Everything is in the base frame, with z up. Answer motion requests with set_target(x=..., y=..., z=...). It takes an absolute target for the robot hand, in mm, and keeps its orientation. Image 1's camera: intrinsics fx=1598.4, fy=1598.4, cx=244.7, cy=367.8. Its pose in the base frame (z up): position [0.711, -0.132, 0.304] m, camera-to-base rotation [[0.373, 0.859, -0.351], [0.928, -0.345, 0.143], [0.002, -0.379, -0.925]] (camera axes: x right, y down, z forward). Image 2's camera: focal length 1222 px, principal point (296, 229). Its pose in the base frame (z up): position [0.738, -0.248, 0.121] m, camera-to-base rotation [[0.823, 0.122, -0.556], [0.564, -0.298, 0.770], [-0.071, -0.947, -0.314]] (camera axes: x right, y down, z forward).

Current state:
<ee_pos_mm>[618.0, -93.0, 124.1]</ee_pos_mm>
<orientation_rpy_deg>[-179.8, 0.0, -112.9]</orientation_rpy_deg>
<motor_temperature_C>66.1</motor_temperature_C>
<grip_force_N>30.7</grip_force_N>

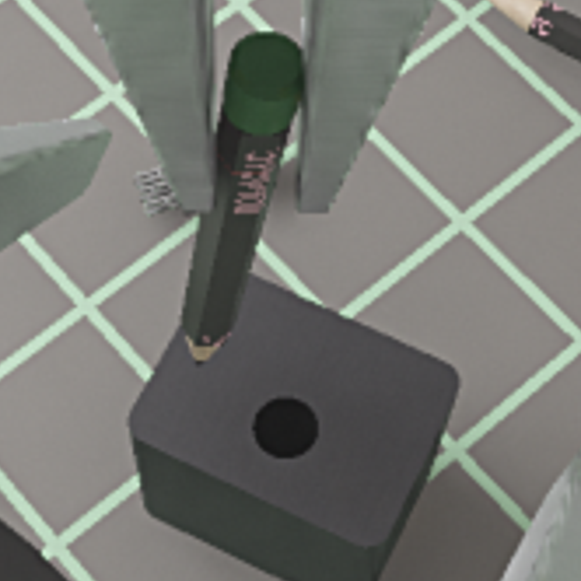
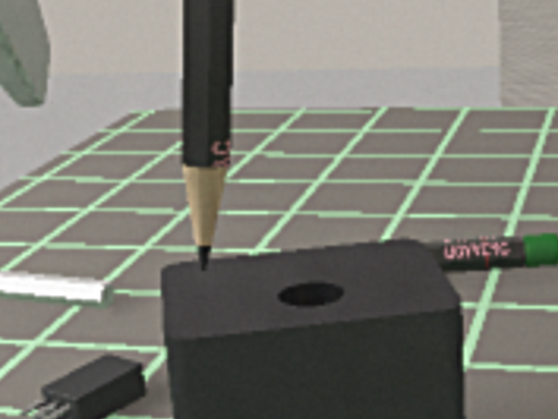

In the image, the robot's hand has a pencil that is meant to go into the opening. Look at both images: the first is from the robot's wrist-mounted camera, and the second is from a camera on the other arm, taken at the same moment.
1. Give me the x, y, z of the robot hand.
[618.0, -93.0, 124.1]

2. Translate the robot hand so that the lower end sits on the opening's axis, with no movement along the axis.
set_target(x=632.6, y=-82.7, z=124.1)

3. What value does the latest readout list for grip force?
30.7 N
